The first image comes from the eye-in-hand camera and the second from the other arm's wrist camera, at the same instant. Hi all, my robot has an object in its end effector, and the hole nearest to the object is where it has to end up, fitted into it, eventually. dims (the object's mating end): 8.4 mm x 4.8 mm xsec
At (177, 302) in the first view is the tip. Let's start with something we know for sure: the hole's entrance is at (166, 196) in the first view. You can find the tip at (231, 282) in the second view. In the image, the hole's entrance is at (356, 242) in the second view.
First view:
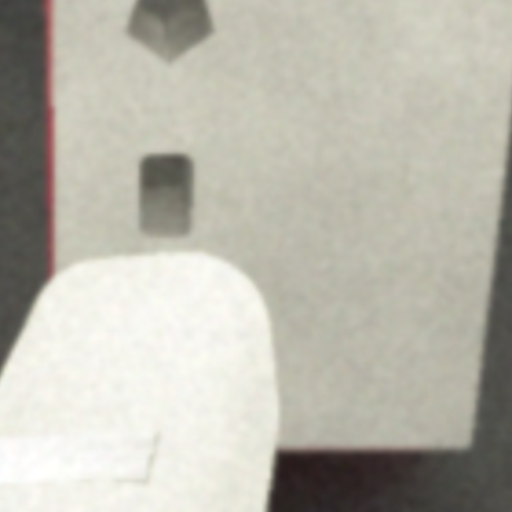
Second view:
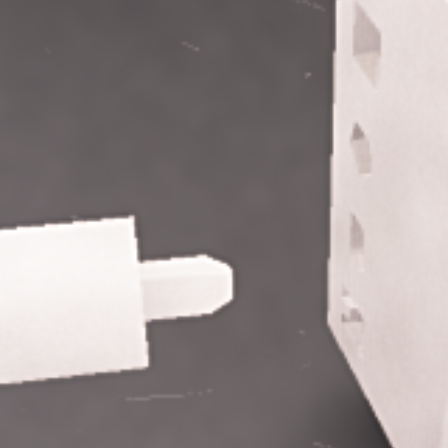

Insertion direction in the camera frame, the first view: [0.00, -0.46, 0.89]
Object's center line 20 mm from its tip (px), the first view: (145, 404)
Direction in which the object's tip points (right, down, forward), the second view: [0.99, -0.11, 0.12]
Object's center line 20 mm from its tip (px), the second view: (102, 296)
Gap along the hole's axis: 21 mm
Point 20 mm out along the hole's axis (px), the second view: (237, 272)
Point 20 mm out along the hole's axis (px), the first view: (176, 279)
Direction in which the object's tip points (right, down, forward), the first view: [0.17, -0.44, 0.88]
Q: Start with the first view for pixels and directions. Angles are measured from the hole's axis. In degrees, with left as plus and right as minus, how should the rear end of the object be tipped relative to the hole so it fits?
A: -10°
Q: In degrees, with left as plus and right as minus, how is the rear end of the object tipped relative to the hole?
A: +10°
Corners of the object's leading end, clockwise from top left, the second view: (229, 265), (231, 274), (232, 299), (230, 289)
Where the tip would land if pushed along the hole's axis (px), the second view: (356, 251)
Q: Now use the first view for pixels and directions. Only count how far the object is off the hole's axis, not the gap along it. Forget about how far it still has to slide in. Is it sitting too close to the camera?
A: No
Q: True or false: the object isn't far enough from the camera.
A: False
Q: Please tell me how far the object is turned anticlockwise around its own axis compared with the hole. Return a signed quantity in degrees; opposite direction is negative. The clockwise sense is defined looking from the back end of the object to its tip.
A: 9
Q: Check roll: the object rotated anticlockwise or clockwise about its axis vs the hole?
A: Anticlockwise
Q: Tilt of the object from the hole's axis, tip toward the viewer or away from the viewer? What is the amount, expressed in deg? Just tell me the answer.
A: 2 deg away
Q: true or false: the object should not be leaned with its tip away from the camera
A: true
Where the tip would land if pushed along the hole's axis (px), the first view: (166, 212)
